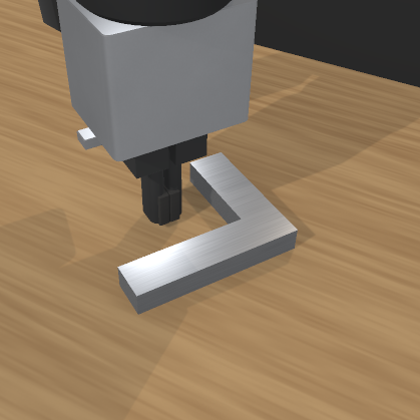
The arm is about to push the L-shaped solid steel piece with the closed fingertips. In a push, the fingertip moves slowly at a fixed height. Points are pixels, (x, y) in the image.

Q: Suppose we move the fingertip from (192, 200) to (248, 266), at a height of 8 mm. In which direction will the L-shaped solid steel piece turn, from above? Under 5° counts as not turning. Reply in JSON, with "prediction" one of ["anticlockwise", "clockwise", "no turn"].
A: {"prediction": "no turn"}
